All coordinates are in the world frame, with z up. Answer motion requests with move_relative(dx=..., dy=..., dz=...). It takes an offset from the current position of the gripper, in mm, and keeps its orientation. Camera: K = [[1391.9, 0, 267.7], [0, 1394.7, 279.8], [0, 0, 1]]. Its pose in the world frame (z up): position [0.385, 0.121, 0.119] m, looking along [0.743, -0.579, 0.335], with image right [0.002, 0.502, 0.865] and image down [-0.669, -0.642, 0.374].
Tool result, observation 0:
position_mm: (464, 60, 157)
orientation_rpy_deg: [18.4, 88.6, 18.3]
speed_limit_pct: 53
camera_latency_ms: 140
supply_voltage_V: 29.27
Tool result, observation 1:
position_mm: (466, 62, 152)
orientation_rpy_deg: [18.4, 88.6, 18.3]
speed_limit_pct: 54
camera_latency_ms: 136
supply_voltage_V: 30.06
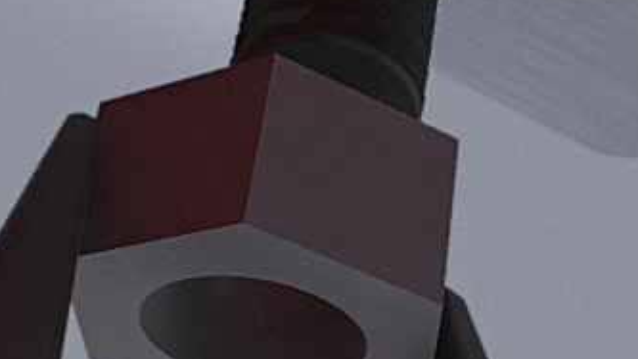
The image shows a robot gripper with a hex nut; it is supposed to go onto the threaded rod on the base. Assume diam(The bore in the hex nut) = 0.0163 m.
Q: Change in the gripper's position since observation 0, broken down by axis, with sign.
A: (2, 2, -5)

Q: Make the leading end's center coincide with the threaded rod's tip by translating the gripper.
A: move_relative(dx=6, dy=3, dz=2)
